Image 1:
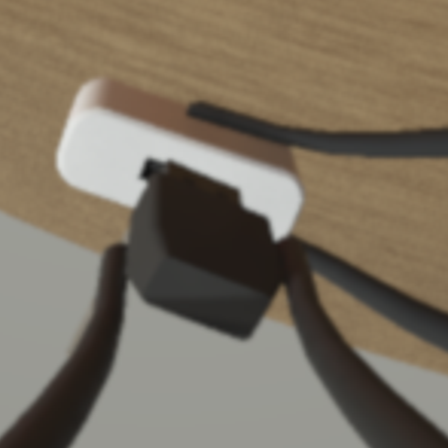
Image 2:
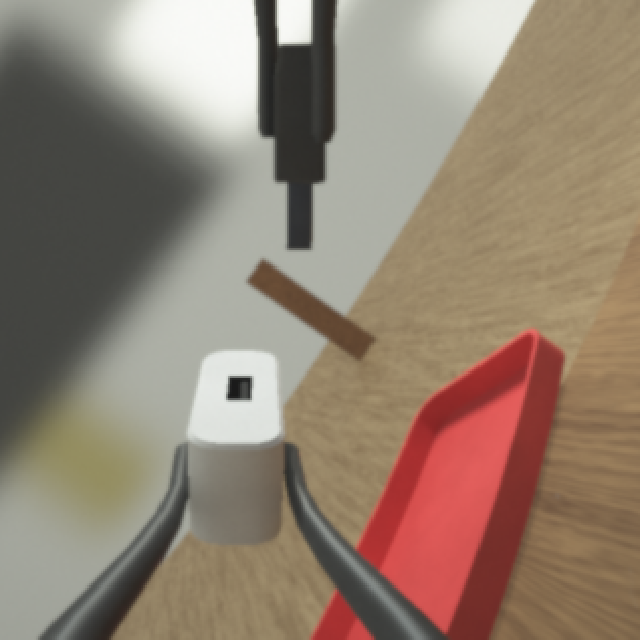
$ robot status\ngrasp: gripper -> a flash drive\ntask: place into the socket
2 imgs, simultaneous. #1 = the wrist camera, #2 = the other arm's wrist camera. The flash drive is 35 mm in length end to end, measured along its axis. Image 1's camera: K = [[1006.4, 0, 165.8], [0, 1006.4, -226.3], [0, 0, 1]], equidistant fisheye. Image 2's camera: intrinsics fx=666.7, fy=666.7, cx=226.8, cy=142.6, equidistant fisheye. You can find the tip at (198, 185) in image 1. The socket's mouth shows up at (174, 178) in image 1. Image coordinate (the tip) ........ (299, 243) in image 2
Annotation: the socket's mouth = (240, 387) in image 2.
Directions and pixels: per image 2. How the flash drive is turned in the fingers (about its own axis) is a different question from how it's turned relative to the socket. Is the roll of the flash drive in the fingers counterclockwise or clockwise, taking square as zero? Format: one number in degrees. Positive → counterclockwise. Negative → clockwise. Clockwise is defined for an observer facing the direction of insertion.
-28
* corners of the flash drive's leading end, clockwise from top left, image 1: (168, 157), (241, 188), (227, 213), (154, 182)
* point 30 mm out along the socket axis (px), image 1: (175, 252)
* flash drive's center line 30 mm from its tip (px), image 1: (205, 279)
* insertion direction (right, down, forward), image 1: [0.01, 0.02, 1.00]
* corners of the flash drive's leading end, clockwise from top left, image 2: (288, 237), (312, 237), (312, 250), (286, 250)
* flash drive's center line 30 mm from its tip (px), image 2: (300, 77)
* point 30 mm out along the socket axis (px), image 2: (240, 233)
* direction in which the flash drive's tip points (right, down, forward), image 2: [0.00, 1.00, 0.05]
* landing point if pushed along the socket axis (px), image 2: (296, 386)
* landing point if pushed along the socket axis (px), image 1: (194, 125)
